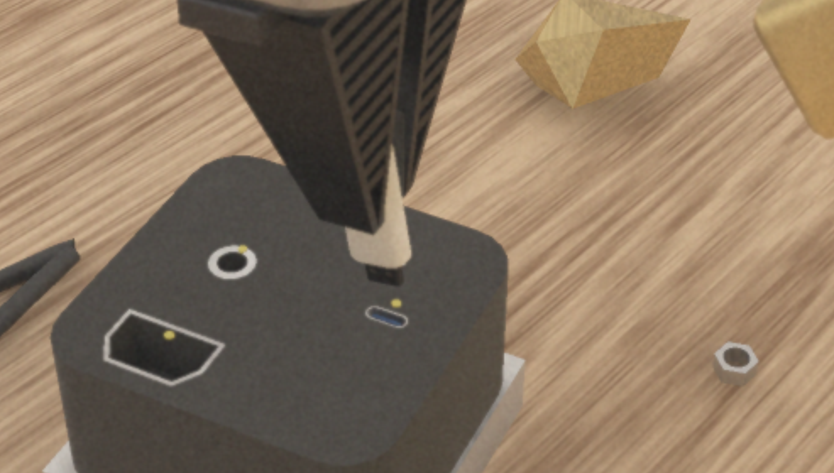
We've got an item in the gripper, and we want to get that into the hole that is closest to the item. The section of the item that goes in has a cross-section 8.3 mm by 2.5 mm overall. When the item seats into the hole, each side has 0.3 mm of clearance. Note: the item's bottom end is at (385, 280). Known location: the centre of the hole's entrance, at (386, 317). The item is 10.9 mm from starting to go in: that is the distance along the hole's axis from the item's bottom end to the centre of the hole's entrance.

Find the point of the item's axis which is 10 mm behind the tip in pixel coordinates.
(379, 244)

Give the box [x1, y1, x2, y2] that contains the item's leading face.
[367, 274, 404, 287]

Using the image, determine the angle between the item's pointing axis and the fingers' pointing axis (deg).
8°

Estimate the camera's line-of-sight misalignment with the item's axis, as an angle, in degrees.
50°

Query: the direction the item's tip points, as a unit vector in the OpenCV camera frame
[0.07, 0.81, 0.58]

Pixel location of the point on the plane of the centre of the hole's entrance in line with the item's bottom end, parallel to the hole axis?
(386, 317)

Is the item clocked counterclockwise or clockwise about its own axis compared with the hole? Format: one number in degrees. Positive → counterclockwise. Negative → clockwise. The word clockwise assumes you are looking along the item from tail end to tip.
+2

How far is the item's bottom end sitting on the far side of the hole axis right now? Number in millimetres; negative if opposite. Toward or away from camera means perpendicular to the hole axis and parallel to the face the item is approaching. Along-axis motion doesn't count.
-0.2

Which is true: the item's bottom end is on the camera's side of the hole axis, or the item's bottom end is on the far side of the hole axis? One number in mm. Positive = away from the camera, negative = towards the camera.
-0.2

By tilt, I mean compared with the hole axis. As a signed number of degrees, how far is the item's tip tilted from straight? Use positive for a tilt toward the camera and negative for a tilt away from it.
+4°

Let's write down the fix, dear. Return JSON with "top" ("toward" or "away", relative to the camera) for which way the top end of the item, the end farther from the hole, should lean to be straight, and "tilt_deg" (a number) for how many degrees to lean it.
{"top": "toward", "tilt_deg": 4}

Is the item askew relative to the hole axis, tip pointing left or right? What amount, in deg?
right, 8°

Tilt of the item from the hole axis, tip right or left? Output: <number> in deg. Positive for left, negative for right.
-8

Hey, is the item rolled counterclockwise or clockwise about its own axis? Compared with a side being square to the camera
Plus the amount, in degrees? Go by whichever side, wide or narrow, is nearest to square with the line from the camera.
clockwise, 33°
